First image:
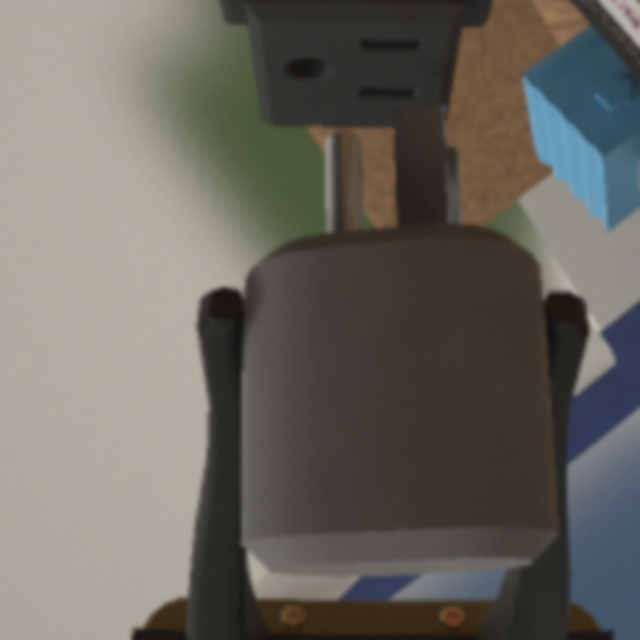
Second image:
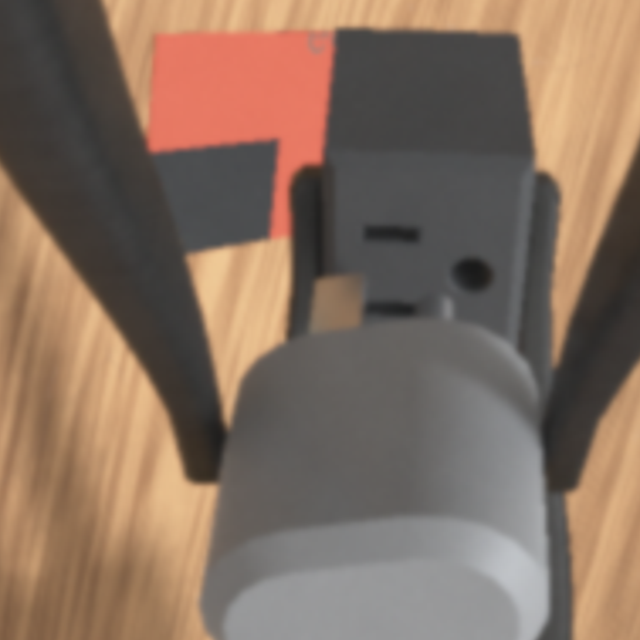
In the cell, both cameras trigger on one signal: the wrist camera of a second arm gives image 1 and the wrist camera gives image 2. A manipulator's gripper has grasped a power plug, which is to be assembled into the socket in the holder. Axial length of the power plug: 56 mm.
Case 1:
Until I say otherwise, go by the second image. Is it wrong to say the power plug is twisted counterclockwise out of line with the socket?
No

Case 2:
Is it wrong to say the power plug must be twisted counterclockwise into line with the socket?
Yes

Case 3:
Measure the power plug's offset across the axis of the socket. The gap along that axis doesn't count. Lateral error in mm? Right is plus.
-4.8 mm

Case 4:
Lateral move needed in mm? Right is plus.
4.8 mm
